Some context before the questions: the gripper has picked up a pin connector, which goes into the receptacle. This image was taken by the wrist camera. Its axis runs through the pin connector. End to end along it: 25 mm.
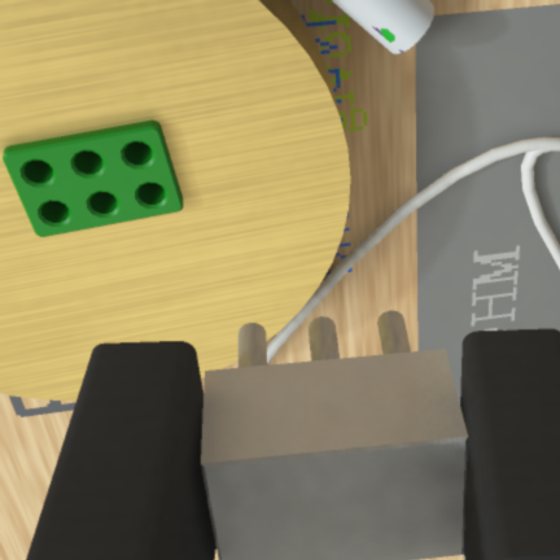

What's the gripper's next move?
Tilt the pin connector's rear end 3° to the right and 4° away from the viewer, pivoting on its leading end. Twist it 6° anticlockwise, as seen from its rear end. Move the pin connector 29.6 mm to the left and 14.5 mm away from the viewer. Then guide it straight in.
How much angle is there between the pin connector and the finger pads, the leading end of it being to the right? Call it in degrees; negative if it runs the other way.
-5
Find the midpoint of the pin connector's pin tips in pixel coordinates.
(324, 354)
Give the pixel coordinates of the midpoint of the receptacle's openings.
(96, 184)
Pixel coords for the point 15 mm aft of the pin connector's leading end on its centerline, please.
(333, 442)
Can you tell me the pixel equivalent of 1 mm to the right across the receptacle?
6.4
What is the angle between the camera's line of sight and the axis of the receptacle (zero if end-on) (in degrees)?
34
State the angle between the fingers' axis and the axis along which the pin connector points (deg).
5
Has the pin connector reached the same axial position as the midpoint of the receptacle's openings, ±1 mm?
No
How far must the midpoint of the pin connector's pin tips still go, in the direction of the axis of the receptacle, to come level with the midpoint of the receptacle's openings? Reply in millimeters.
58.3 mm
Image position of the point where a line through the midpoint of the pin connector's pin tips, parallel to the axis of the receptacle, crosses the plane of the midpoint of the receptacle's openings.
(281, 106)
